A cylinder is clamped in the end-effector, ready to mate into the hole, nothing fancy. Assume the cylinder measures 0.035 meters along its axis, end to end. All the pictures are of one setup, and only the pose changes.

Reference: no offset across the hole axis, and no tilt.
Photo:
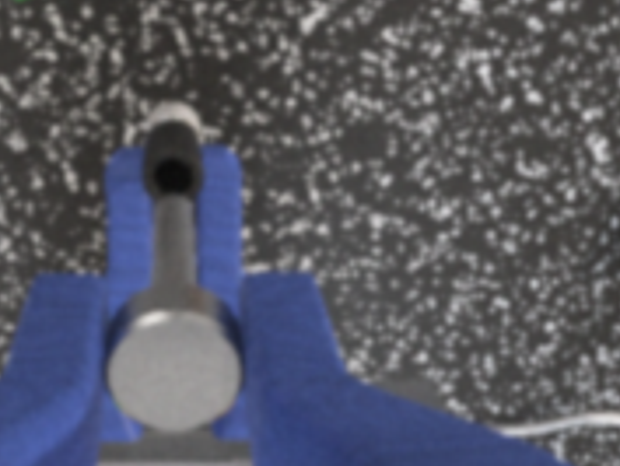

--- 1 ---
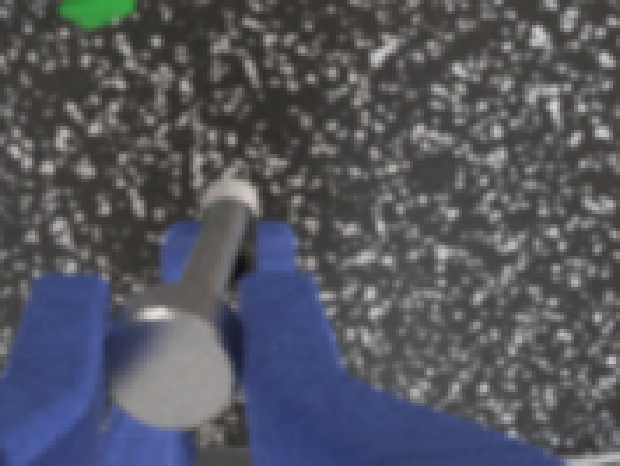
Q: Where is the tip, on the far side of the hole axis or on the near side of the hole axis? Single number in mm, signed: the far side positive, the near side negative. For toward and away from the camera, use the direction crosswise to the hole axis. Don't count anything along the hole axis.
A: -11

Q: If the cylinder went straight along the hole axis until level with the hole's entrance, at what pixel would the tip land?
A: [230, 186]

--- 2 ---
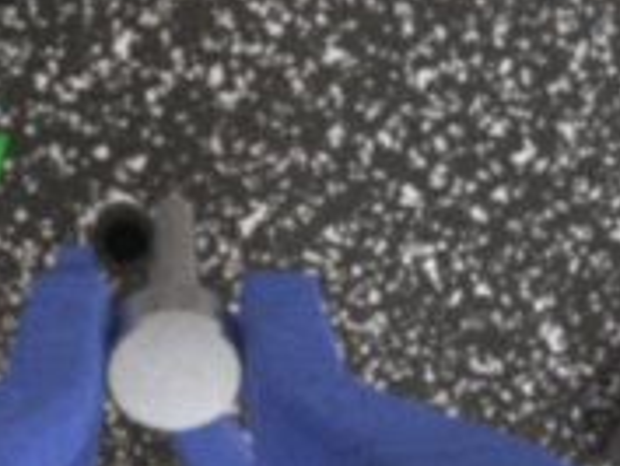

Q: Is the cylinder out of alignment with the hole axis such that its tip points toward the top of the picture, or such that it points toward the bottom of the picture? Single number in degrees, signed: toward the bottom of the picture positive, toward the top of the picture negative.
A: -17

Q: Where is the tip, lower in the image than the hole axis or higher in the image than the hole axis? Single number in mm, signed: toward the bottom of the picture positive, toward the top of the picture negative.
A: -4

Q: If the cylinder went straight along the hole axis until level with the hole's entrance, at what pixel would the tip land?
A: [171, 211]

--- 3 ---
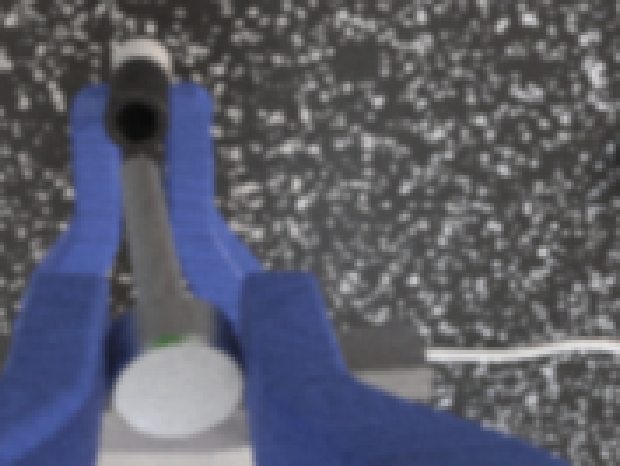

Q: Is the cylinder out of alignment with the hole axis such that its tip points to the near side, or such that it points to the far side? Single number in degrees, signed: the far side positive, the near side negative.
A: -5

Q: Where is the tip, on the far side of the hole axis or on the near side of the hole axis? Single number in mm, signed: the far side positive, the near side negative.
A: 3

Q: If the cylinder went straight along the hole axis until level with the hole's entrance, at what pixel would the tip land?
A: [140, 146]

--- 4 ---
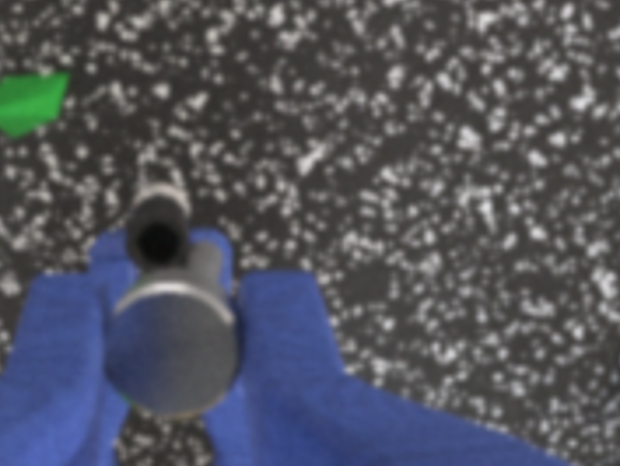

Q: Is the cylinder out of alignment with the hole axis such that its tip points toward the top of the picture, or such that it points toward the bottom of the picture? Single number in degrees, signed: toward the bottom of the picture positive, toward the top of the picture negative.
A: 1

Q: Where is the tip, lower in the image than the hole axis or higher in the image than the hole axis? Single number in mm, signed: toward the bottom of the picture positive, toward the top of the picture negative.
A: 1

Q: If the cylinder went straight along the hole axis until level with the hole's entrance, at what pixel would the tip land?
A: [202, 249]

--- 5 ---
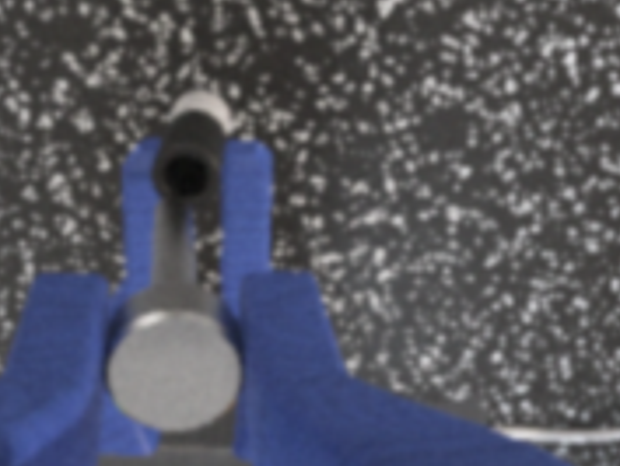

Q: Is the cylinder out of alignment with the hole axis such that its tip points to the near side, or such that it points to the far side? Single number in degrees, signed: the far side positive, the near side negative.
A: 3

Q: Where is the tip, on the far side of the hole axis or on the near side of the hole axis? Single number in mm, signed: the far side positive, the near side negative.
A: 4

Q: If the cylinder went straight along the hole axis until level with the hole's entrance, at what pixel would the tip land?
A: [173, 210]
